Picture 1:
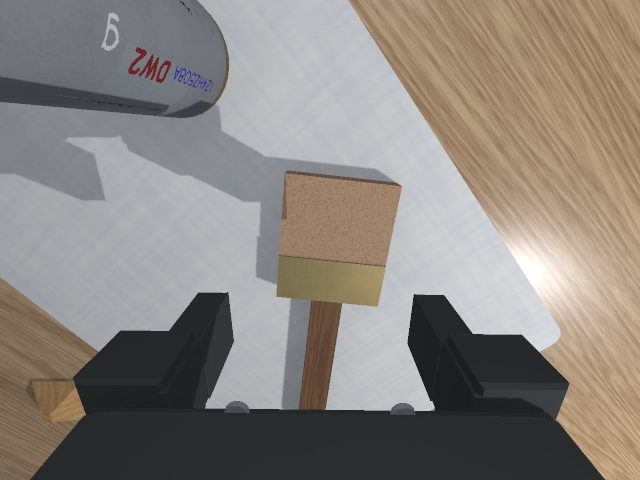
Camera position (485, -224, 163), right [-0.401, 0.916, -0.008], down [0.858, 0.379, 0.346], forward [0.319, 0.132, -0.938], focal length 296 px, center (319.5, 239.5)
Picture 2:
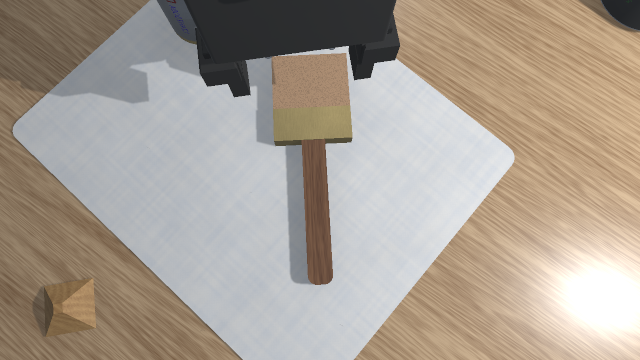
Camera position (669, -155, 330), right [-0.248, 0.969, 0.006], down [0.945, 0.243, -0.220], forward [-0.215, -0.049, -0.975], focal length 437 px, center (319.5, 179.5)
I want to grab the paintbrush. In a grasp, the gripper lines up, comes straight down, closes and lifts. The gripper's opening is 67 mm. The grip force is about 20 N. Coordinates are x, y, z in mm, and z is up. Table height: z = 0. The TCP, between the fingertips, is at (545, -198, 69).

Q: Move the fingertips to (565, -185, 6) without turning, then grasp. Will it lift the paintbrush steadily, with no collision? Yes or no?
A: Yes
